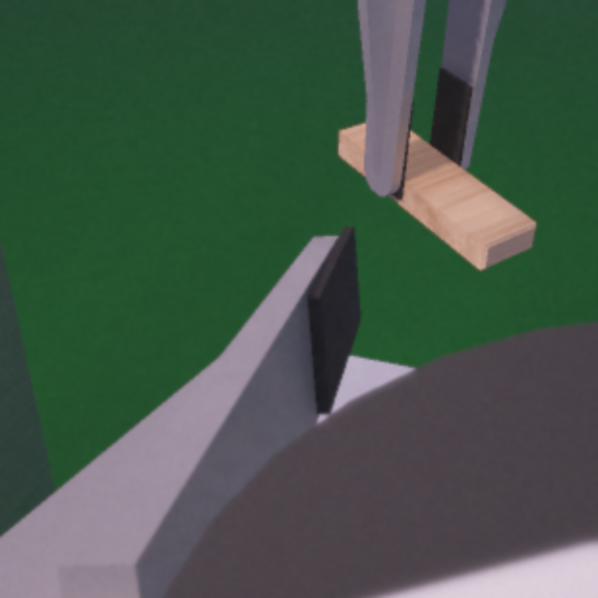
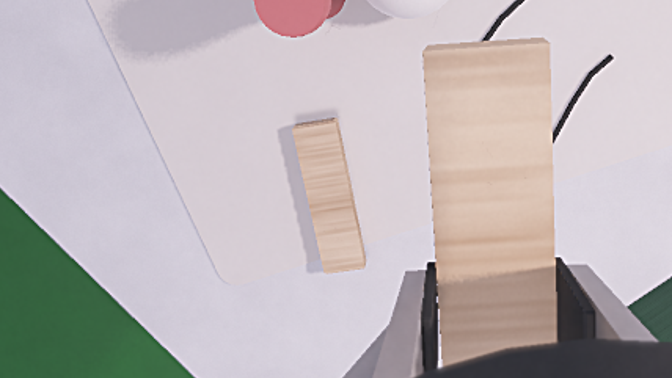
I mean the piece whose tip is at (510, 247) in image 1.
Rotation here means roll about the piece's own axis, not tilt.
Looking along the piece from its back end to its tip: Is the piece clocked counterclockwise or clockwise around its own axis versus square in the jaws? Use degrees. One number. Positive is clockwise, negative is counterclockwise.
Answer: +2
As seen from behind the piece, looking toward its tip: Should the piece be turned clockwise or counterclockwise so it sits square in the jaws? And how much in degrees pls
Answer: 2 deg counterclockwise
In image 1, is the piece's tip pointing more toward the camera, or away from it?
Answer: toward
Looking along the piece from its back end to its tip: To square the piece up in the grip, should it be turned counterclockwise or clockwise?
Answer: counterclockwise
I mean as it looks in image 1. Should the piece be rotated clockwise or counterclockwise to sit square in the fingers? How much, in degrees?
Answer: 2 deg clockwise
